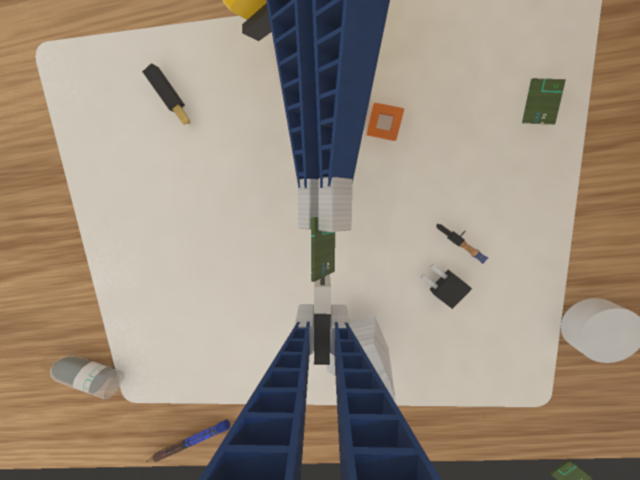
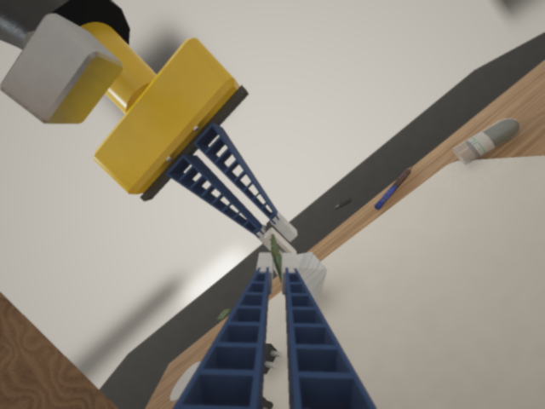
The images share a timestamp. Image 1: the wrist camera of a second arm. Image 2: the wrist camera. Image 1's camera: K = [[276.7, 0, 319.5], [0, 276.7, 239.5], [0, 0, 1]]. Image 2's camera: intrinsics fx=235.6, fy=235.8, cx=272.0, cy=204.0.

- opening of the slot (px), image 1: [322, 278]
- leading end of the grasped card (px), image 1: [323, 276]
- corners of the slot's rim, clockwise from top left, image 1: [320, 273], [325, 273], [325, 285], [320, 285]
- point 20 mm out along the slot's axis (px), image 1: [323, 242]
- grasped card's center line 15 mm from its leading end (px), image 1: [323, 248]
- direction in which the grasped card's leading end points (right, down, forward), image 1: [0.00, 0.99, 0.13]
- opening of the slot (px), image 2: [280, 248]
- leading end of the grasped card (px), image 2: [277, 247]
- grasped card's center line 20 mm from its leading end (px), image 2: [277, 259]
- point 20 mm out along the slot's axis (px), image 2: [281, 260]
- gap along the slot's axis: 2.4 mm
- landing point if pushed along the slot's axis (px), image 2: [277, 246]
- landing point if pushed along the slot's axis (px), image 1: [323, 280]

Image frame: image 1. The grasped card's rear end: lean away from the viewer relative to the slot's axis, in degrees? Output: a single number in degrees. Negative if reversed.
0

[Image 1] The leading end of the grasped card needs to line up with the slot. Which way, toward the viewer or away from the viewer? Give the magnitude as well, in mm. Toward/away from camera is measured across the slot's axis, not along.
3.9 mm away

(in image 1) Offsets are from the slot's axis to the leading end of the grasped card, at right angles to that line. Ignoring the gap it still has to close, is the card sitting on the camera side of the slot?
Yes

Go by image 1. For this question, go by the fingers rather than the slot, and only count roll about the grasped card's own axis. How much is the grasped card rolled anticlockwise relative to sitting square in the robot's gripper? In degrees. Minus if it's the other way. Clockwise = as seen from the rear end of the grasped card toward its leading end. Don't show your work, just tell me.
17

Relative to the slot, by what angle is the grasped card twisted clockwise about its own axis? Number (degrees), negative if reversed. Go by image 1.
27

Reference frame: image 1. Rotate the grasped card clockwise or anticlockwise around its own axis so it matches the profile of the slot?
anticlockwise

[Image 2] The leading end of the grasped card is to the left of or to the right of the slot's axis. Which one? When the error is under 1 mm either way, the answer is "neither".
left
